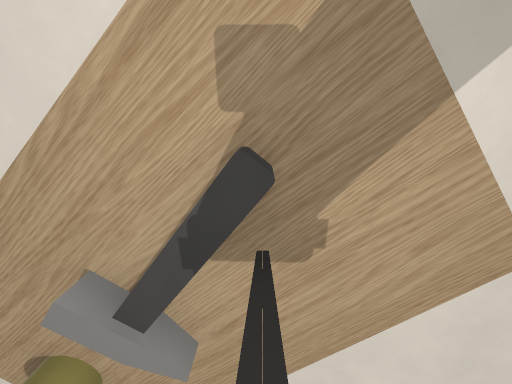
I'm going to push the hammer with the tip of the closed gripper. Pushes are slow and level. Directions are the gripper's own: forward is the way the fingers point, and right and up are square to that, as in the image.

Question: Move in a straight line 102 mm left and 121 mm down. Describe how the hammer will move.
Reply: It slides, and turns clockwise by about 30° (seen from above).
